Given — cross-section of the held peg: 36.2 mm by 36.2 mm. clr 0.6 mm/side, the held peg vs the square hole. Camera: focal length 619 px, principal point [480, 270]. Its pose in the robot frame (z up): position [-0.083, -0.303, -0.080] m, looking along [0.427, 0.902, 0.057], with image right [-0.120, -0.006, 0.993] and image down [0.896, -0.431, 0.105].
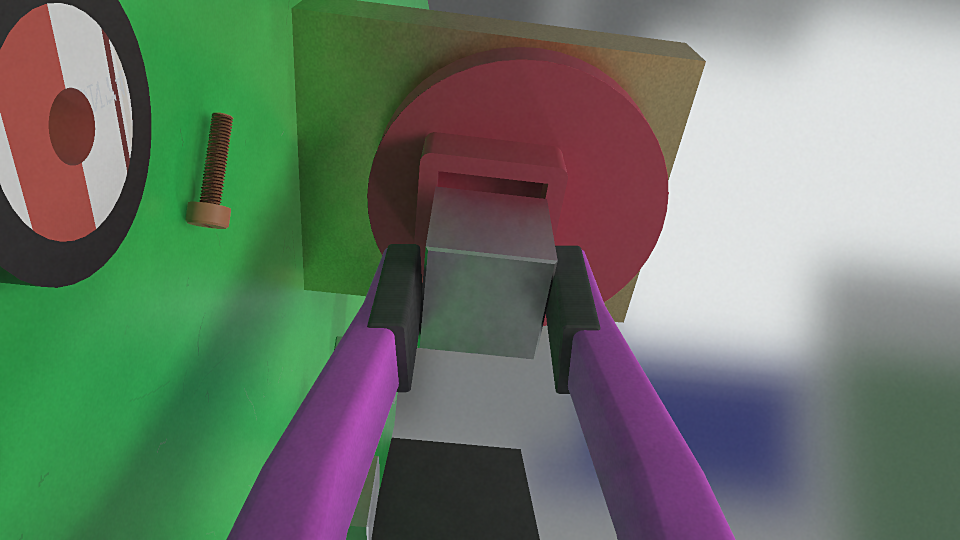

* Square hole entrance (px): [486, 225]
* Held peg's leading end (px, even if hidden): [484, 239]
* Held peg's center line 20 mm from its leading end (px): [484, 272]
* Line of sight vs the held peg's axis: 30.6°
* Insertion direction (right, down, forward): [0.01, -0.55, 0.83]
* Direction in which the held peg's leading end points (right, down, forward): [0.01, -0.55, 0.83]
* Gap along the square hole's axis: 9.8 mm
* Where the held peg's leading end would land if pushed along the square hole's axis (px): [484, 225]
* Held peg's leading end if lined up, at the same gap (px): [486, 239]
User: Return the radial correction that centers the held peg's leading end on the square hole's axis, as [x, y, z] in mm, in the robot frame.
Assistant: [0.0, 0.0, 0.6]
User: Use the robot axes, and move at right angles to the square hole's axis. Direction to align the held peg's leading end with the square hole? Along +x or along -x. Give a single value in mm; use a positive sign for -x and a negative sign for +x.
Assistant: 0.0
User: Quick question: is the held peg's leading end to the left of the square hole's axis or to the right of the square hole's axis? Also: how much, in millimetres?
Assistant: 0.6 mm left
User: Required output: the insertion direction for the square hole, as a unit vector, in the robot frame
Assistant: [-0.14, 0.99, 0.00]
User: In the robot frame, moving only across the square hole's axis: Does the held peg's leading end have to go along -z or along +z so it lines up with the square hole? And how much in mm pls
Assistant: 0.6 mm +z
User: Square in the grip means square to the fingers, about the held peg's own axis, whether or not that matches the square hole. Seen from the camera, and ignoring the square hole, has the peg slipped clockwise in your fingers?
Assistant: Yes
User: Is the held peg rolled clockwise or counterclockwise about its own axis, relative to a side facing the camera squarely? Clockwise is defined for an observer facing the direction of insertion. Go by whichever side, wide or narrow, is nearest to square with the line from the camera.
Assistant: Clockwise
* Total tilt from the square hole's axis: 0.1°
